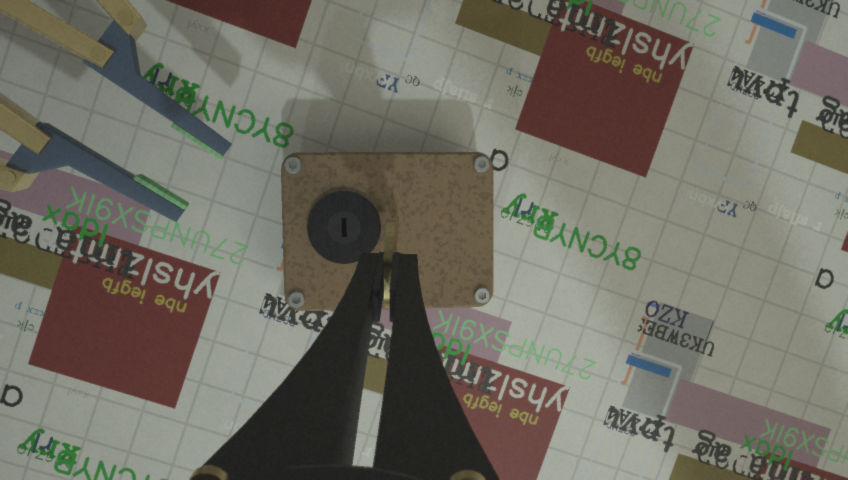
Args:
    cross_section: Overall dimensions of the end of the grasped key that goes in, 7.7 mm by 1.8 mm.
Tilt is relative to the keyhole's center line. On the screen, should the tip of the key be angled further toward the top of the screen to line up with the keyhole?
No
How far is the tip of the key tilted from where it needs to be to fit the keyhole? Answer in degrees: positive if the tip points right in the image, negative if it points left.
+3.9°
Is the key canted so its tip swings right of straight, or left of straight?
Right
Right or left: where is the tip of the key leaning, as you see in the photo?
right
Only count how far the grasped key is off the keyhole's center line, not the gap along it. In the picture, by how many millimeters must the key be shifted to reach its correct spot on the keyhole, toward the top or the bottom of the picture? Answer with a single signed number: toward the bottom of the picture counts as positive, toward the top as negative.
+3.6 mm
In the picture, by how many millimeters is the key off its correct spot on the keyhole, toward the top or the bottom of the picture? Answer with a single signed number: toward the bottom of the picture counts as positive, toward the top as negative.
-3.6 mm
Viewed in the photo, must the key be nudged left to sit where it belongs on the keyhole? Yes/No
Yes
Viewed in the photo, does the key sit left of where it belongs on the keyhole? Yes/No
No
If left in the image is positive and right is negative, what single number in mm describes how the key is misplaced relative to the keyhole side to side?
-21.8 mm
